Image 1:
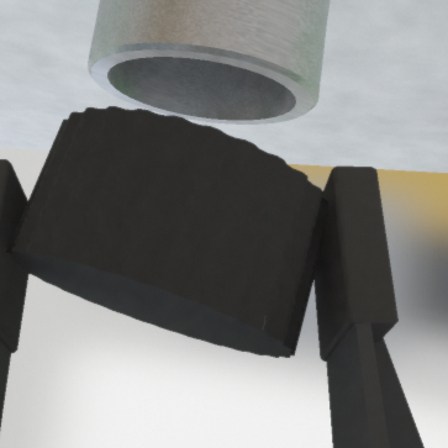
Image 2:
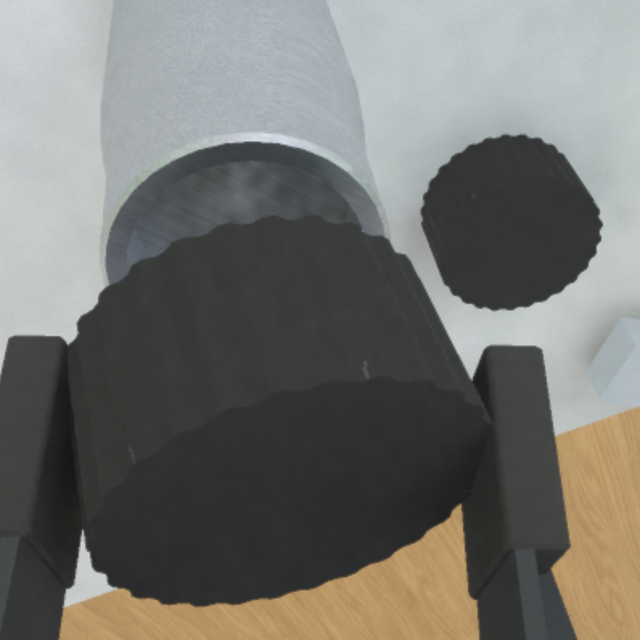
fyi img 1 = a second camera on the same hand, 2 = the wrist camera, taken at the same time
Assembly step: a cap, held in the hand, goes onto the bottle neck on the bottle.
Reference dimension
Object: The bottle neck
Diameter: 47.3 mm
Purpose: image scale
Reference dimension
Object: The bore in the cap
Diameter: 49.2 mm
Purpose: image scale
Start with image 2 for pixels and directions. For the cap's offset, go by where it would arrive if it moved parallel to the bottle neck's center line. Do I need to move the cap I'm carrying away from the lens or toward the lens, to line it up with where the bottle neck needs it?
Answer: I need to move it toward the lens.
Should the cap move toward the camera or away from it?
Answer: toward
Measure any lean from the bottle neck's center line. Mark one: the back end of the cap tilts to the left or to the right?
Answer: right
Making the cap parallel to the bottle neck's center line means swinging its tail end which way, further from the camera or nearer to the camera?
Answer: nearer
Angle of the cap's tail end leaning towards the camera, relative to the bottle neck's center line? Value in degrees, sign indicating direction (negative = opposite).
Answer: -9
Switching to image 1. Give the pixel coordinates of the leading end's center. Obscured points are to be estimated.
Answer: (192, 176)
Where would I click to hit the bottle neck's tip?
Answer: (200, 92)
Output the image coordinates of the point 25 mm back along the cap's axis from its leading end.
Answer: (150, 300)
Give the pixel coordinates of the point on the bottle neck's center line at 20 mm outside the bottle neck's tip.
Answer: (186, 188)
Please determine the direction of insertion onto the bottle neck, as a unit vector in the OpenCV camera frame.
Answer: [0.15, -0.96, 0.23]
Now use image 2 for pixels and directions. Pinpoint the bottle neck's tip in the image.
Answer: (247, 265)
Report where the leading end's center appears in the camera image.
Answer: (250, 352)
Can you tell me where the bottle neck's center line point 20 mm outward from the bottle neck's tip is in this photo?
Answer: (257, 349)
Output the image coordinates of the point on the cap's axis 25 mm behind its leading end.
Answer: (296, 499)
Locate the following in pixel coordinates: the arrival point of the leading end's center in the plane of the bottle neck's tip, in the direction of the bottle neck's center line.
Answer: (242, 277)
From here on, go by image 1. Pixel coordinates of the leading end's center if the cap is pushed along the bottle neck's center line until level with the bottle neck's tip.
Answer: (205, 89)
